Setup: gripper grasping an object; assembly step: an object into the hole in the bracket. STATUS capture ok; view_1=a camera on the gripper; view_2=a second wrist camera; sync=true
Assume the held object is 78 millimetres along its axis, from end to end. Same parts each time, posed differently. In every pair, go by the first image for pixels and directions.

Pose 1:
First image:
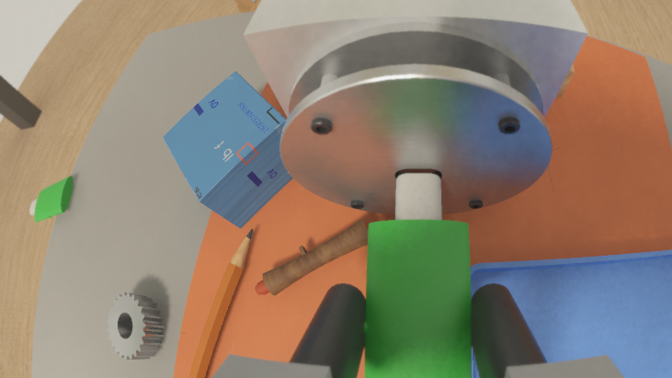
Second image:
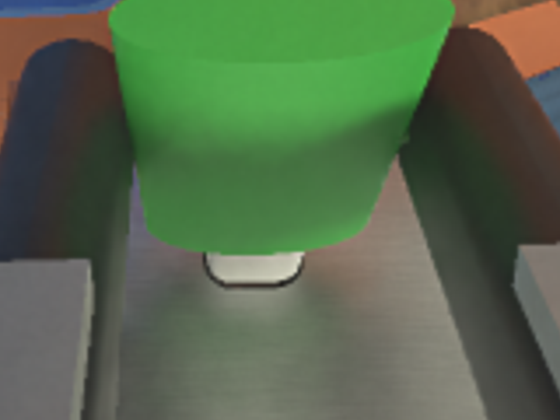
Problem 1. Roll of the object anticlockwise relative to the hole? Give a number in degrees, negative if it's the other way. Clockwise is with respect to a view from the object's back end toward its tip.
0
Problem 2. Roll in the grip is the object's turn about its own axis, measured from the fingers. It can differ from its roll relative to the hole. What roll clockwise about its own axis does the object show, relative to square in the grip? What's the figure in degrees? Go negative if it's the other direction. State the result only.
0
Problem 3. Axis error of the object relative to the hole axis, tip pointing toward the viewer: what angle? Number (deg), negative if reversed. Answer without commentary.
0
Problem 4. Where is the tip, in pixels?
[418, 179]

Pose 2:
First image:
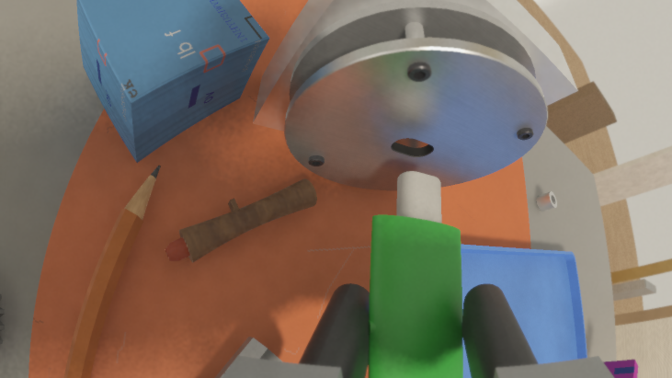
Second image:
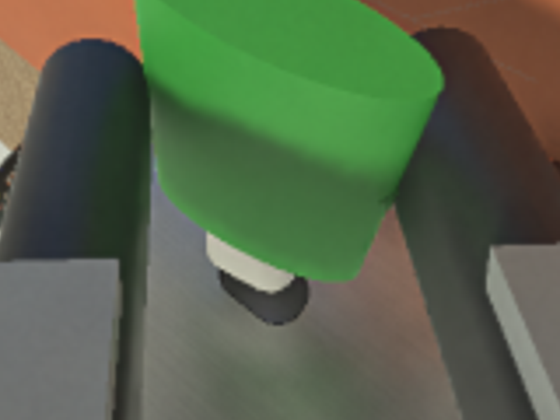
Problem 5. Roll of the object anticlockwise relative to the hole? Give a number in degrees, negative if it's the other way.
+11
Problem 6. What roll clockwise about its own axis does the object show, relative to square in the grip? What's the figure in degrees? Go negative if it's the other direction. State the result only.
+30
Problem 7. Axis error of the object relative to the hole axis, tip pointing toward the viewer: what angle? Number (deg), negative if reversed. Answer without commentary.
-3
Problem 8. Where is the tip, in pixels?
[419, 179]

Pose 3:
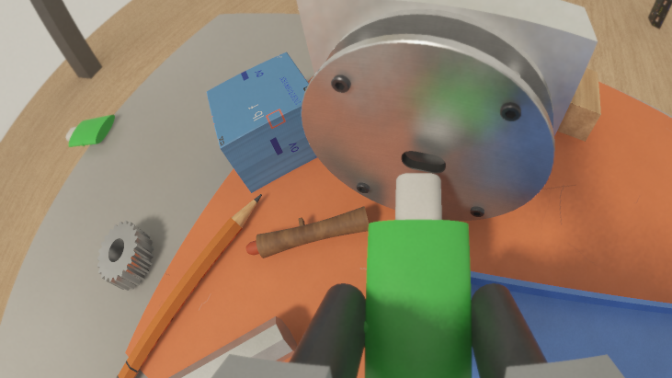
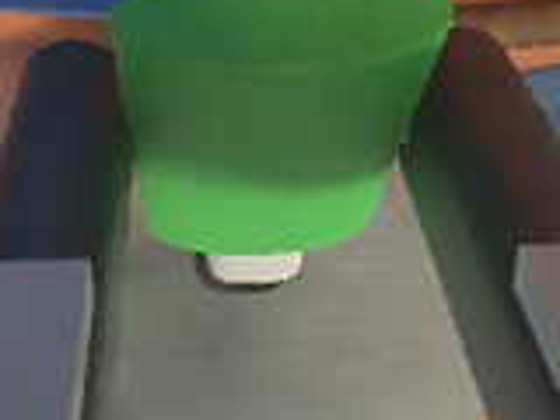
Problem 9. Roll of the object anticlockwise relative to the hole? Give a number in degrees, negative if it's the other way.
0
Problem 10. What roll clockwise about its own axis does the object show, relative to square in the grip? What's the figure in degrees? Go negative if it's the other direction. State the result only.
0
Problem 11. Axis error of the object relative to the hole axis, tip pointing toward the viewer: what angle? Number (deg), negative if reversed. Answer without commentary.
+7
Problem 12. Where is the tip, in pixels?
[418, 179]

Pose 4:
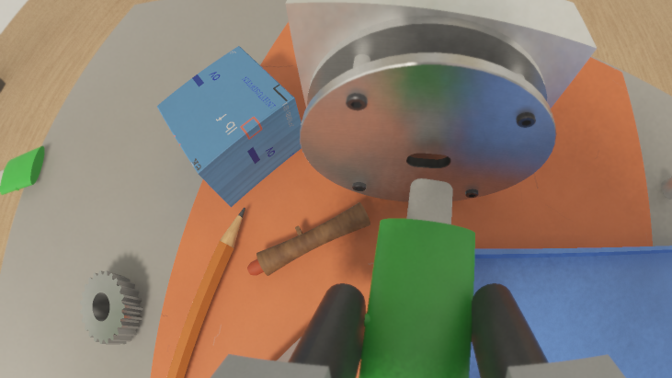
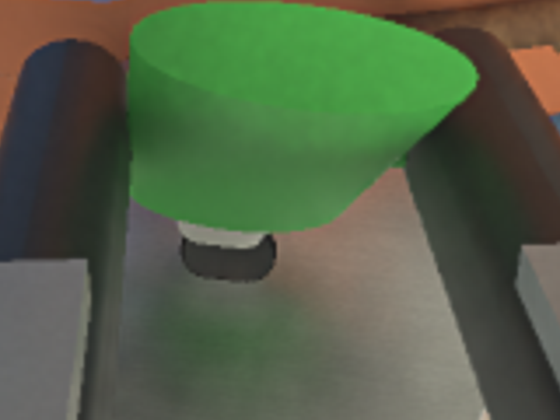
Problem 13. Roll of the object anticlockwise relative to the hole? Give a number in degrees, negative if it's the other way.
+1
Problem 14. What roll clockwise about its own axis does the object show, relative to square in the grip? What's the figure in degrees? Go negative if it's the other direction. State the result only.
+7
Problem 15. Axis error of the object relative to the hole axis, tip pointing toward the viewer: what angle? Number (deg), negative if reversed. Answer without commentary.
-8
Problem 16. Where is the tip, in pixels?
[431, 186]

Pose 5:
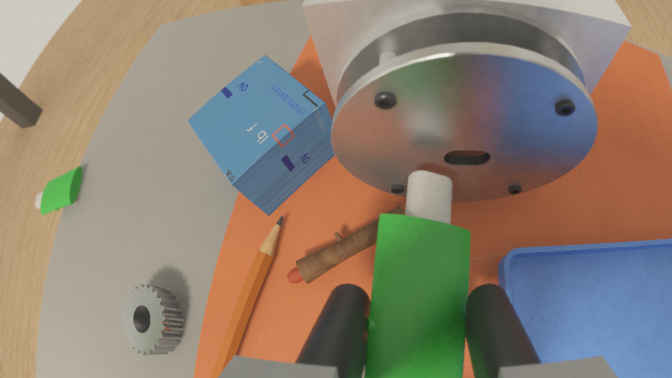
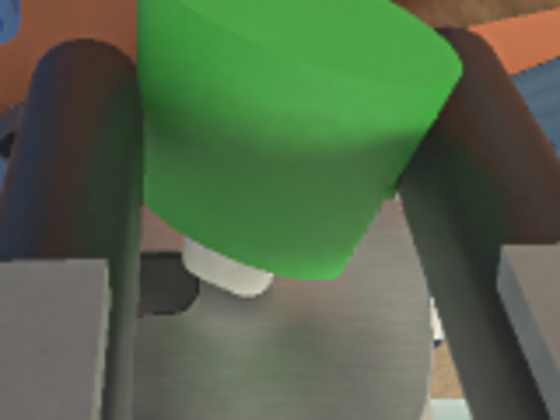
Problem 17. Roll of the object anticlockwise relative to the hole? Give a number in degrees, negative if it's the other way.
-25
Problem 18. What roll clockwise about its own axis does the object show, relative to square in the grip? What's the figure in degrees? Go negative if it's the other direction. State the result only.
+25
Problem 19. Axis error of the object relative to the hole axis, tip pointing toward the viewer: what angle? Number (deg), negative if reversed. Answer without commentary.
+1
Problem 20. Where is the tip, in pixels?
[430, 178]
